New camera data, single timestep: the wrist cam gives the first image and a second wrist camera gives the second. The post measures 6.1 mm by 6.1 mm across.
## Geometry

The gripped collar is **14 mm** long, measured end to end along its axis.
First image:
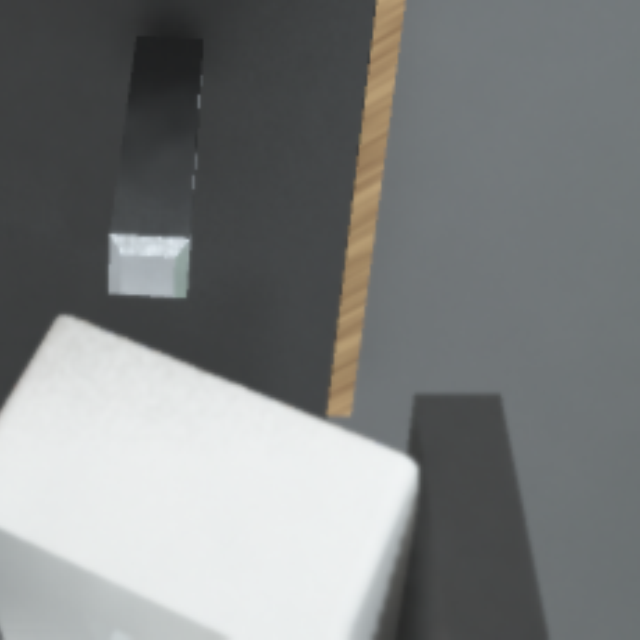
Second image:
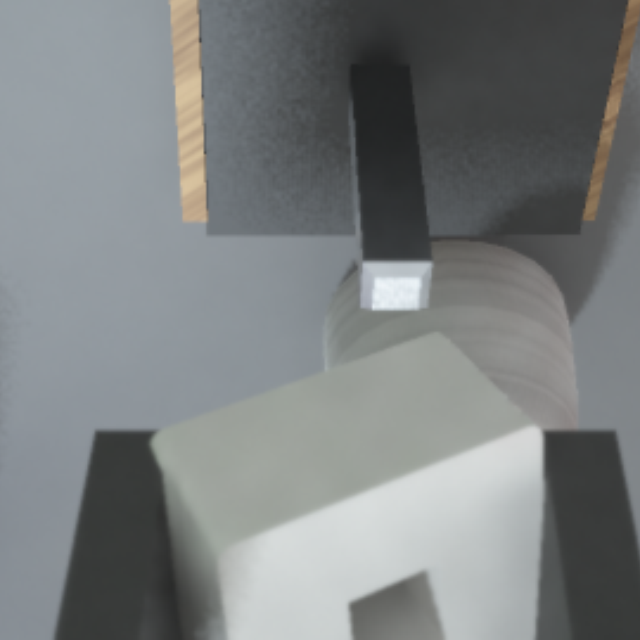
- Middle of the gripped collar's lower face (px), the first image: (241,467)
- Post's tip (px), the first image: (147,275)
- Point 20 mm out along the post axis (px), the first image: (126,484)
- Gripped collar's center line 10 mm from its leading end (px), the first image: (172,608)
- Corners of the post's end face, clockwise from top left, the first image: (121,254), (175,257), (173,297), (120,293)
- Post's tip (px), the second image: (396,294)
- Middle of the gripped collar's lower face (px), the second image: (316,504)
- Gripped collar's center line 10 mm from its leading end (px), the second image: (375,588)
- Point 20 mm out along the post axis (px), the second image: (414,494)
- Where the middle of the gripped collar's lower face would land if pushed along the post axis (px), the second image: (311,308)
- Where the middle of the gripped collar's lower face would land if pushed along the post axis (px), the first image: (245,263)

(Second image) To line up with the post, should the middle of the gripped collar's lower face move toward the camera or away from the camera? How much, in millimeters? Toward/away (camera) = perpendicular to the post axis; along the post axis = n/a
Toward, 1.3 mm

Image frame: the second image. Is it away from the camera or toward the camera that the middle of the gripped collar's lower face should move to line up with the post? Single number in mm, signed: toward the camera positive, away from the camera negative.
1.3

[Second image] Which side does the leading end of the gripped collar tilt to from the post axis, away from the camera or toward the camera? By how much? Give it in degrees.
Away, 17.2°

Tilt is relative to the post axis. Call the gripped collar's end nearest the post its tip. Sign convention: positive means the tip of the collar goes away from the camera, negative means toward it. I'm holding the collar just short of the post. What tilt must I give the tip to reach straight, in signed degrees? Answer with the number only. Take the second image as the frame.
-17.2

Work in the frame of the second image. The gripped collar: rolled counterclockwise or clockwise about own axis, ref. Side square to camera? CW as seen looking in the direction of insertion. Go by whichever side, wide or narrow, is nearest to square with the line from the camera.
Clockwise

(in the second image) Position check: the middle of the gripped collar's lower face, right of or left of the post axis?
Left

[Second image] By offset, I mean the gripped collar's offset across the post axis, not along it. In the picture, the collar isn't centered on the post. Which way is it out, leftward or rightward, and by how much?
Leftward, 7.5 mm

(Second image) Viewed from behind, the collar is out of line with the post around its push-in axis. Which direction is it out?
Counterclockwise

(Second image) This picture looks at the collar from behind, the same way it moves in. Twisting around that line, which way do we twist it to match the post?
Clockwise.

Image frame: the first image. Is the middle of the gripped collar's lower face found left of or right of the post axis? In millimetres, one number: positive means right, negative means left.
7.4

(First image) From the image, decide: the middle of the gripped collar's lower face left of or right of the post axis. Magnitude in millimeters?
Right, 7.4 mm

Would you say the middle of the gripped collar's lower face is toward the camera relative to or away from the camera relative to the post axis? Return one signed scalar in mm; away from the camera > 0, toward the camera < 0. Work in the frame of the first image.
-1.9

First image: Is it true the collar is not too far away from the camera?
Yes
